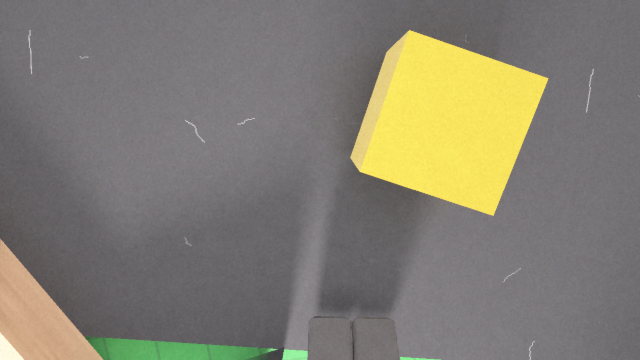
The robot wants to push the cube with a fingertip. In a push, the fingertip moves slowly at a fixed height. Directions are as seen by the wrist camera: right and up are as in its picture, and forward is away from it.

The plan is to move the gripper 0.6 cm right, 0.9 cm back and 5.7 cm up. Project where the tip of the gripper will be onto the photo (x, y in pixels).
(373, 147)

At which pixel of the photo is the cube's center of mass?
(433, 124)

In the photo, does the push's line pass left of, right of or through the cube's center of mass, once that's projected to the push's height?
Left of it

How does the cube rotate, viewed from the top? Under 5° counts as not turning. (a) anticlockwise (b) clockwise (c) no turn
b
